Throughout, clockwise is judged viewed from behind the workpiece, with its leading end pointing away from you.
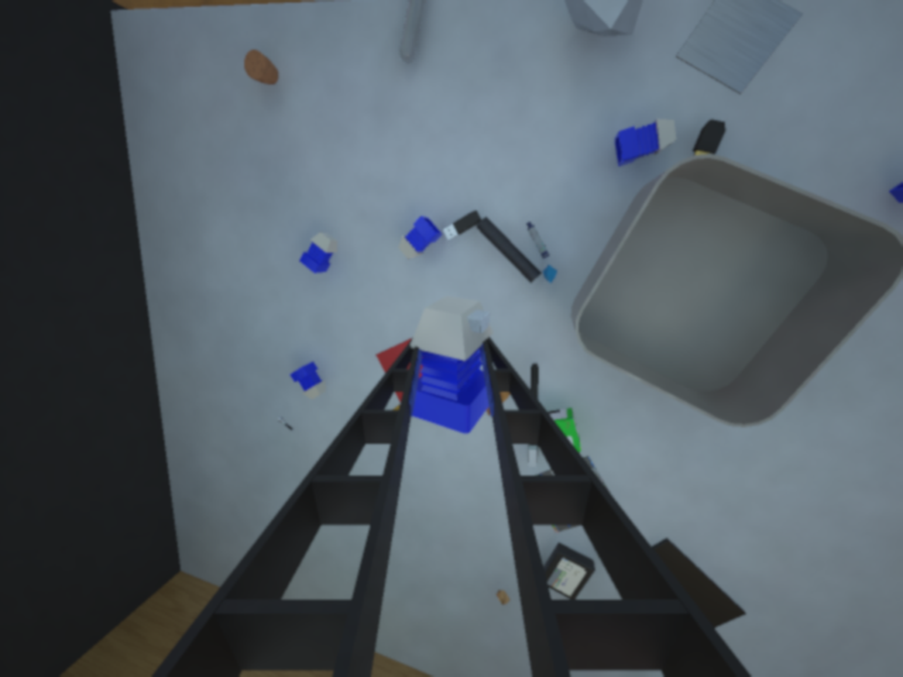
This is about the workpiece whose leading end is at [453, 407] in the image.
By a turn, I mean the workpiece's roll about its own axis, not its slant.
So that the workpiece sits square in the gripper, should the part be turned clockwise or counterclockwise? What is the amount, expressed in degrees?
Counterclockwise, 28 degrees
